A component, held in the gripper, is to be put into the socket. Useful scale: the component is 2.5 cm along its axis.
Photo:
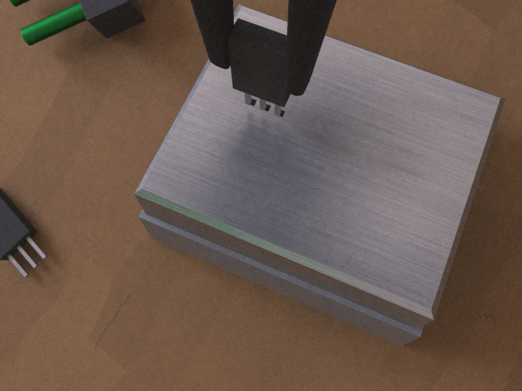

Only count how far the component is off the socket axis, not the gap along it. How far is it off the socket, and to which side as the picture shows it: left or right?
0.8 mm to the left
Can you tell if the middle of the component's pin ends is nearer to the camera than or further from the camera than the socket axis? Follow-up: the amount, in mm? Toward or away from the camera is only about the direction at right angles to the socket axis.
1.8 mm nearer
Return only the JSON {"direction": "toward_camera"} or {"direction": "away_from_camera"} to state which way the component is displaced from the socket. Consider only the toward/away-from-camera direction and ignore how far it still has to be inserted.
{"direction": "toward_camera"}
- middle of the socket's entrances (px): (266, 106)
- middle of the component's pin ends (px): (262, 108)
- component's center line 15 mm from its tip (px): (262, 69)
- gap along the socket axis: 2.7 mm
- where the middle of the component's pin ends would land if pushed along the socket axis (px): (262, 114)
